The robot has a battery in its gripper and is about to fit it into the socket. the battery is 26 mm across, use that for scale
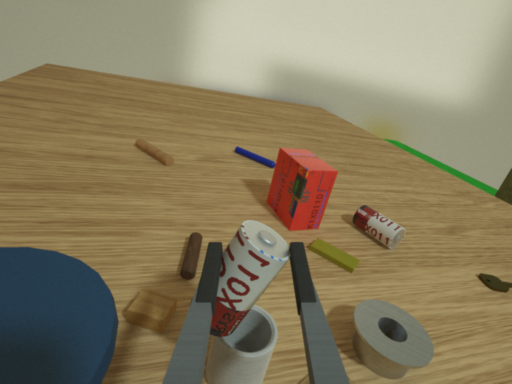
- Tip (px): (213, 313)
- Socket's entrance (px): (246, 326)
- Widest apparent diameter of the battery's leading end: 53 px
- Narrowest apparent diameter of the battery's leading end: 37 px
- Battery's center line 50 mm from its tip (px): (267, 238)
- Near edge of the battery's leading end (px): (208, 334)
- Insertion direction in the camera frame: [-0.20, 0.88, 0.43]
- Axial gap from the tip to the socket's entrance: 5.6 mm
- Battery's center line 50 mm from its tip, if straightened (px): (229, 230)
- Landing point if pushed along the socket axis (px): (212, 321)
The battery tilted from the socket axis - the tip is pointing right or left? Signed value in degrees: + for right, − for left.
-19
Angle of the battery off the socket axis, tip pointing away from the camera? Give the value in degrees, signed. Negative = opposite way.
-6
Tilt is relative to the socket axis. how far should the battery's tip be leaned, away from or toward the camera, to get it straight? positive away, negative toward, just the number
+6°
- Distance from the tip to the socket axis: 17.8 mm
